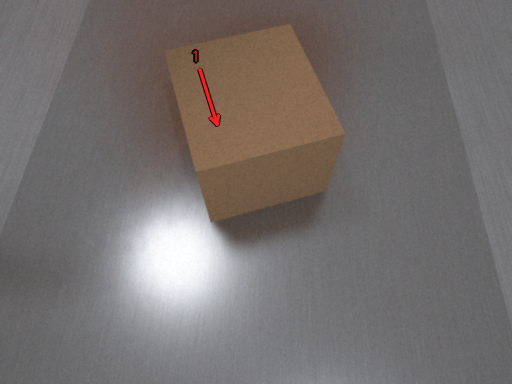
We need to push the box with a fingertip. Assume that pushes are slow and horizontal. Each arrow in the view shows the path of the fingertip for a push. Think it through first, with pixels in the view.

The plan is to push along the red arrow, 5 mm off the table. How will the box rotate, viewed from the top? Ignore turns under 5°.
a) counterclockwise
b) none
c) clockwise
Center of mass: (249, 124)
Path: (199, 69) to (217, 124)
Looking along the push, its line passes 21 mm right of the center of mass.
Pushing on the right turns it counterclockwise.
Answer: a
